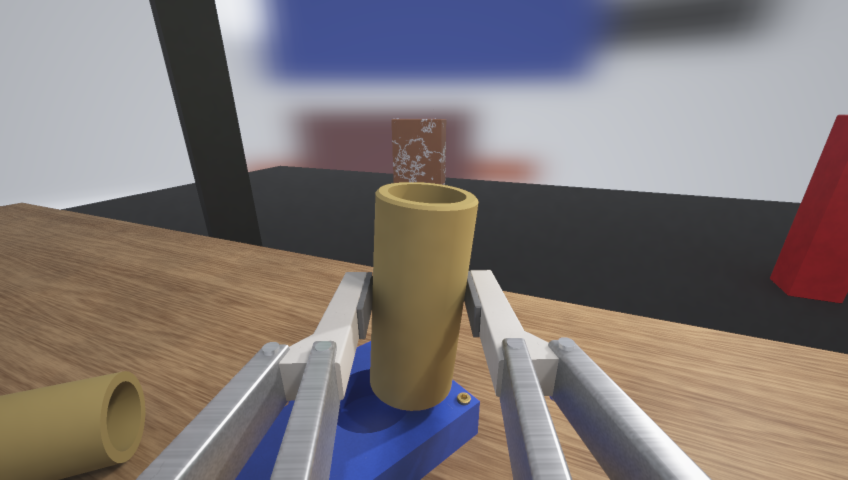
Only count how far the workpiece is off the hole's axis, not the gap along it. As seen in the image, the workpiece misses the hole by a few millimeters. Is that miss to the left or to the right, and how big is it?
To the right, 20.1 mm
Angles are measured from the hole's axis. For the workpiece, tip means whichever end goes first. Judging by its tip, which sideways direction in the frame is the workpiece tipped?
Left
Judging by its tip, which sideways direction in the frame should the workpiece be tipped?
Right
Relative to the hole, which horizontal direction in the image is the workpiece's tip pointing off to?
Left
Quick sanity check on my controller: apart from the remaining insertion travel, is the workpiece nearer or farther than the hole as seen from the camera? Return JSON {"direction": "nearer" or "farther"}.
{"direction": "farther"}
